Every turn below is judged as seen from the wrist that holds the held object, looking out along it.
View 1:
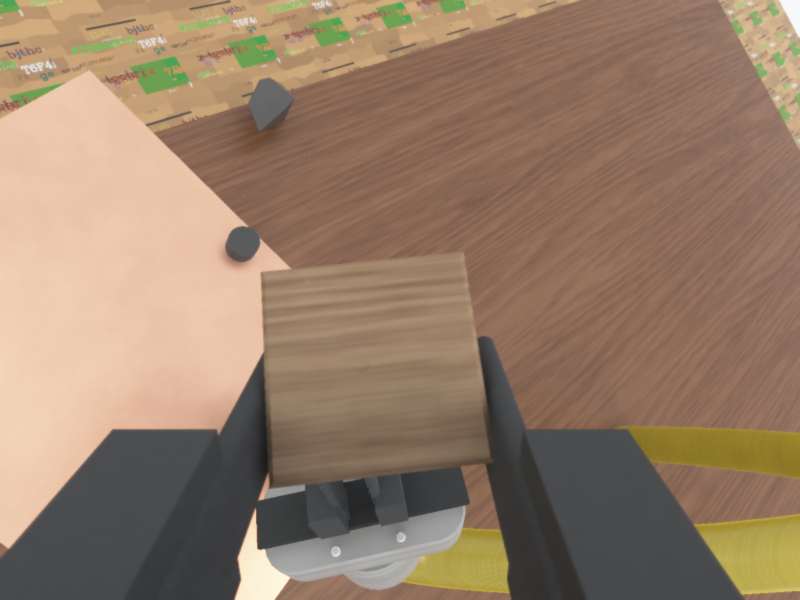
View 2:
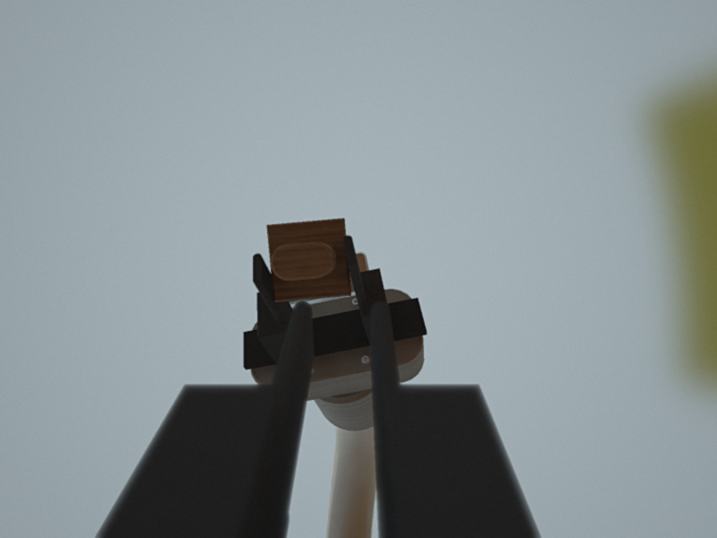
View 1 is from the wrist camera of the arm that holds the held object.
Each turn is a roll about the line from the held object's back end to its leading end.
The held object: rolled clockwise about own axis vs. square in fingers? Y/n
no
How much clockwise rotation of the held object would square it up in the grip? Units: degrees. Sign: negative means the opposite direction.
6
